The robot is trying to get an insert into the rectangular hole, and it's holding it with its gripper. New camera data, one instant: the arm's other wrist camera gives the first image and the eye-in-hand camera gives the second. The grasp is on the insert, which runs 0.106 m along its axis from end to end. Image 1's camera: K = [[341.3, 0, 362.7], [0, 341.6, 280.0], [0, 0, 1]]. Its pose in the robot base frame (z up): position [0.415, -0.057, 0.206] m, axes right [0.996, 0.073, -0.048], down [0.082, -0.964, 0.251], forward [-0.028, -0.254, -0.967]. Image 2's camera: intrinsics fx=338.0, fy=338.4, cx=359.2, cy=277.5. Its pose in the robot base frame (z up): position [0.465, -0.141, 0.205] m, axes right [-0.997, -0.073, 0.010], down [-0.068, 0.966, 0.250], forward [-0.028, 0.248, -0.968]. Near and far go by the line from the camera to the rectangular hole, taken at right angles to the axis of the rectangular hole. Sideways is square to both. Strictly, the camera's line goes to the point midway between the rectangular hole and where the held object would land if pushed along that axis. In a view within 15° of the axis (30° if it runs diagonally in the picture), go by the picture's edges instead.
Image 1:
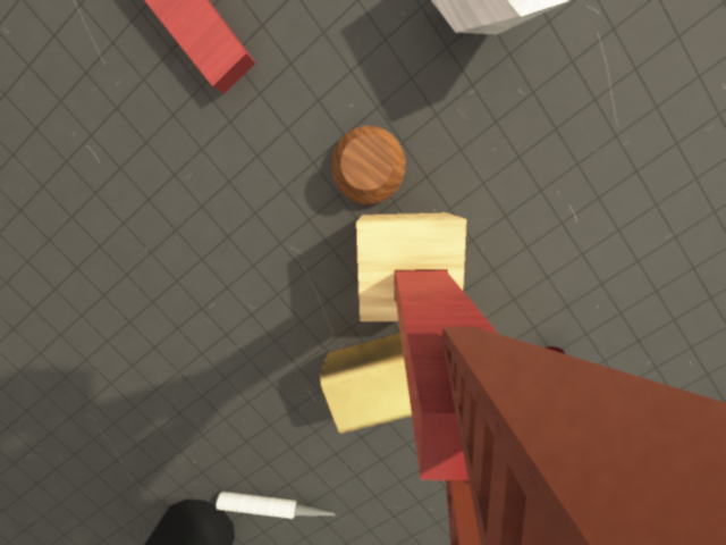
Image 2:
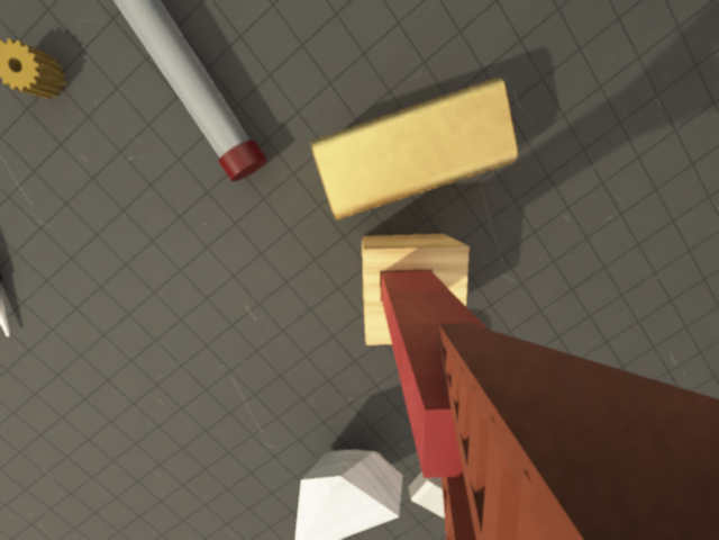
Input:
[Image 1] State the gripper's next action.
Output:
It's lined up and straight, so slide it straight in.
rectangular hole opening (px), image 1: (420, 285)
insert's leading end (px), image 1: (420, 285)
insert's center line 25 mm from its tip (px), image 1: (427, 302)
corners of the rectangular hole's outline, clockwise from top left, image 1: (393, 269), (447, 268), (446, 300), (394, 301)
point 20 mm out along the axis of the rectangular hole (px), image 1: (426, 297)
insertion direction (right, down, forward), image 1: [0.05, -0.25, 0.97]
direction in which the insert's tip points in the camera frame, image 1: [0.05, -0.26, 0.96]
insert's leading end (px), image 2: (406, 285)
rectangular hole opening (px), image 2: (406, 285)
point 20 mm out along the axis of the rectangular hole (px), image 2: (412, 298)
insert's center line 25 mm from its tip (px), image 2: (414, 301)
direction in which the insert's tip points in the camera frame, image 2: [-0.01, -0.24, 0.97]
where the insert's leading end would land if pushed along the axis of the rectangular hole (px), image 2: (406, 285)
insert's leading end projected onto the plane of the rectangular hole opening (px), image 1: (420, 285)
